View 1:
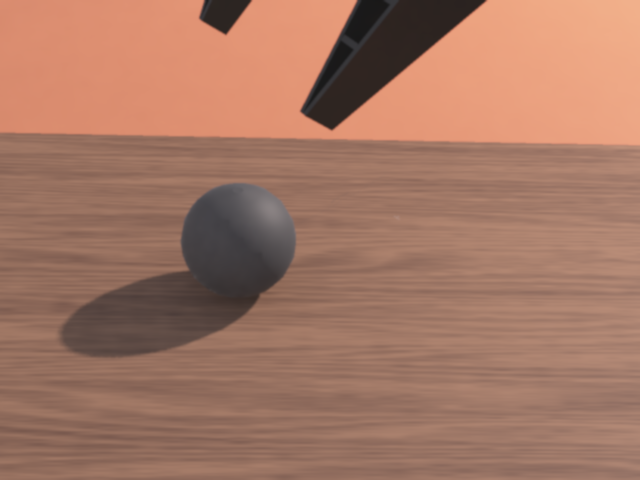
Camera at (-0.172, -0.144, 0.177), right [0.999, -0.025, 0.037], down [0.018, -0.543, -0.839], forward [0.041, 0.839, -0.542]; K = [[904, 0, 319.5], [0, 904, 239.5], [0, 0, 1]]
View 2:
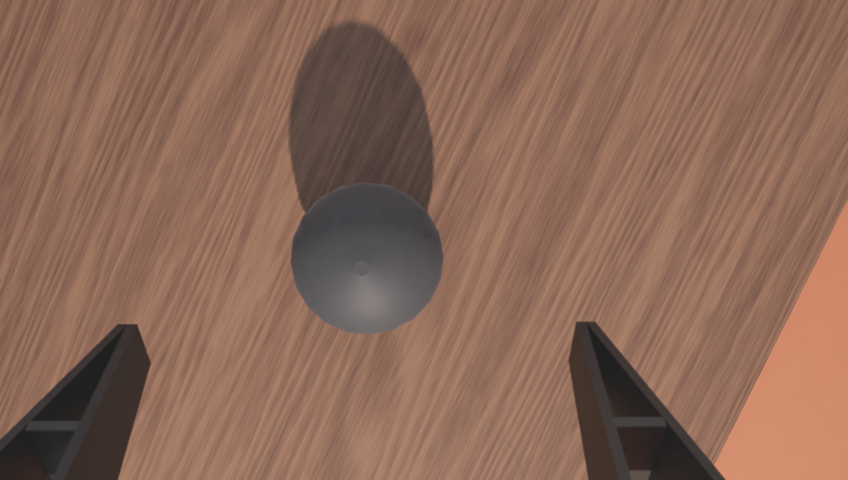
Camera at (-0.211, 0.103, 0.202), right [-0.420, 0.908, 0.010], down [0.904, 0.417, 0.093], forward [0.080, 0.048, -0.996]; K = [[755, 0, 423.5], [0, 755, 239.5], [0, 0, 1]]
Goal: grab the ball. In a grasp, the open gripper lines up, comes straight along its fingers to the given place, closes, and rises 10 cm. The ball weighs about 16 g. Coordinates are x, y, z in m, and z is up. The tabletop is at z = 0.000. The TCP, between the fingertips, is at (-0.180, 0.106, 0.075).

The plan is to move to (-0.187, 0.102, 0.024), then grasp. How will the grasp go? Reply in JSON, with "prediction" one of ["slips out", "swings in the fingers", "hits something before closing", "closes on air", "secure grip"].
{"prediction": "secure grip"}

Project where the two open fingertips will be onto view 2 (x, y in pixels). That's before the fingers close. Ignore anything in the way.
(216, 257) and (524, 256)

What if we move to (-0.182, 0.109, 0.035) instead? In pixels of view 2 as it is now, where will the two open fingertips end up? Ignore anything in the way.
(223, 297) and (549, 295)

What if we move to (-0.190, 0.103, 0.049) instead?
(195, 262) and (555, 260)

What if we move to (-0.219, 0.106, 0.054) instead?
(262, 137) and (637, 136)

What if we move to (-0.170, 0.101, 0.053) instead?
(140, 351) and (505, 349)
